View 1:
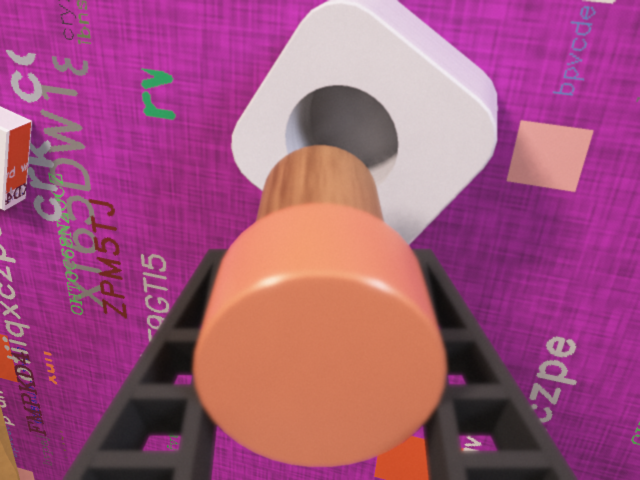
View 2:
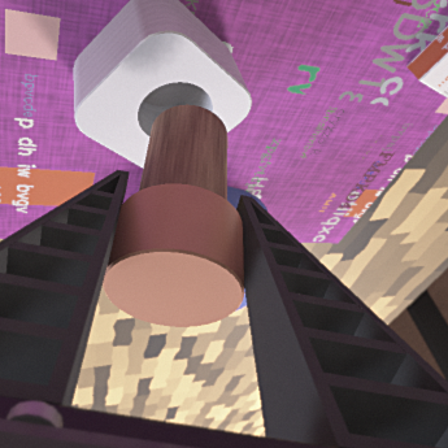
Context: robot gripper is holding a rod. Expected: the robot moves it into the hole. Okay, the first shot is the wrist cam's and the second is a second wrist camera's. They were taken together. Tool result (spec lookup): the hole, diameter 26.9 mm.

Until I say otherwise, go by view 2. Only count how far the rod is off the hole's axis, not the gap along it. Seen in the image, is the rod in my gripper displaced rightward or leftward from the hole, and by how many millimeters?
Rightward, 2.7 mm
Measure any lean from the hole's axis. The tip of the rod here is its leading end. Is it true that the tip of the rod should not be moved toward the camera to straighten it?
No
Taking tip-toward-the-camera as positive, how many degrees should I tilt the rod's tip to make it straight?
6 degrees
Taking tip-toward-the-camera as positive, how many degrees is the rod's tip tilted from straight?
-6 degrees
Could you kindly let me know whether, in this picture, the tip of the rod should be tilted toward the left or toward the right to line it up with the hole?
The tip should be tilted toward the left.
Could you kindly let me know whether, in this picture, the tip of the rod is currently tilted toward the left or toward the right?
The tip is tilted toward the right.
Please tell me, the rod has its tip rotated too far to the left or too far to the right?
Too far to the right.
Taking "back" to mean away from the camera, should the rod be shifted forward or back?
back
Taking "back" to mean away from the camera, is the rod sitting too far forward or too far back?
too far forward
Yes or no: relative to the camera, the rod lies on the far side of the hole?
No
